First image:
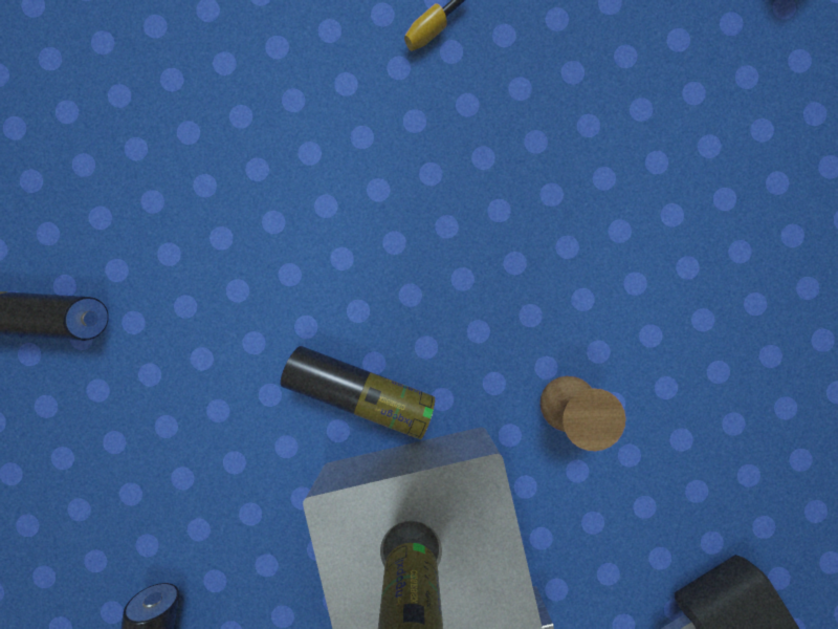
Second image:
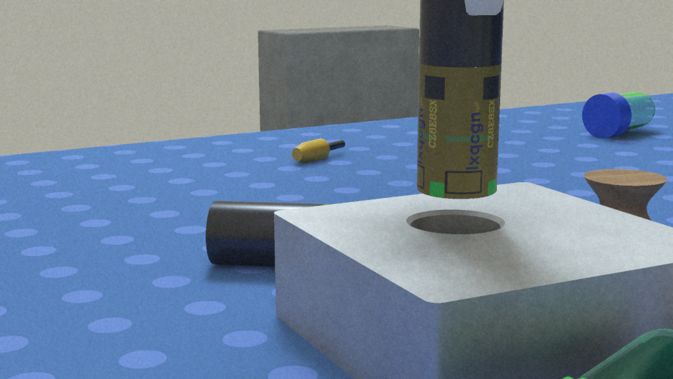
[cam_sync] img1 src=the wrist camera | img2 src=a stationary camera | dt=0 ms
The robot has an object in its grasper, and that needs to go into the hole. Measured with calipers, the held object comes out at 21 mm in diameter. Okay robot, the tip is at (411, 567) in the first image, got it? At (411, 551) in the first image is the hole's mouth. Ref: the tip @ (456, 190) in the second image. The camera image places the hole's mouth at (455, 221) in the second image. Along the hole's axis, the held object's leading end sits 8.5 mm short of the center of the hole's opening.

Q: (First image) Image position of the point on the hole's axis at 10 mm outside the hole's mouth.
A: (410, 571)
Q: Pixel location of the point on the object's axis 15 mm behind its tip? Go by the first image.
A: (410, 604)
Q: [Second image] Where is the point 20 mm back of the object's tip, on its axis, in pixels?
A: (458, 115)
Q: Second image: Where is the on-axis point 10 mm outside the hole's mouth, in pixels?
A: (456, 184)
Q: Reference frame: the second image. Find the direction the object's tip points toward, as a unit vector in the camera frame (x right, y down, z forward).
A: [0.00, 0.97, 0.24]
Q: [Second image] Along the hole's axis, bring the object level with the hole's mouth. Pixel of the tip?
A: (455, 221)
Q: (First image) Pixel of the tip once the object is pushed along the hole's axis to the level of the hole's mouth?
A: (411, 551)
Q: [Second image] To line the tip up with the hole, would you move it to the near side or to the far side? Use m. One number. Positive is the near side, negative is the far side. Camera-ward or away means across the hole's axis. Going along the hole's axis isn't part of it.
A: 0.0000
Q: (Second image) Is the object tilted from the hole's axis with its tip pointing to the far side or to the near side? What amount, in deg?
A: 1° to the far side
